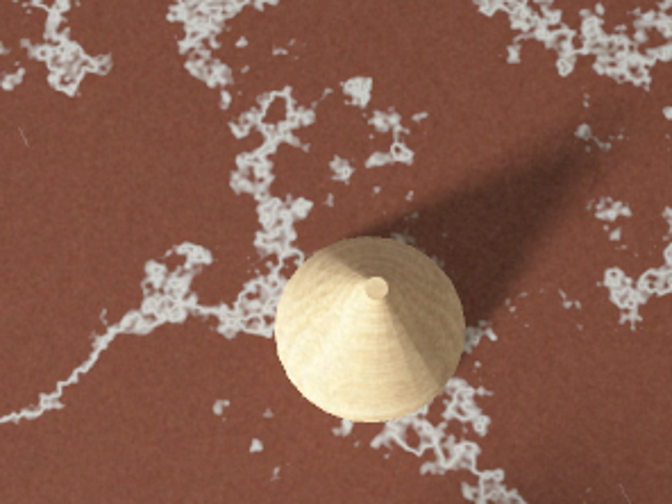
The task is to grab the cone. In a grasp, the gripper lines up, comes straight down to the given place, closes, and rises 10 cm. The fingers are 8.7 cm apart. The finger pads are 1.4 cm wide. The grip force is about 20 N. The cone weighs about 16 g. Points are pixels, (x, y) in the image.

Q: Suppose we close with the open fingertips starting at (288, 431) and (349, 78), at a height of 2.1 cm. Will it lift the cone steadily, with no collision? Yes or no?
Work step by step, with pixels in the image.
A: Way in: clear.
The fingers overlap it by 0.9 cm from their tips.
They meet a corner or a slope.
That's too steep for friction to hold.
Answer: No
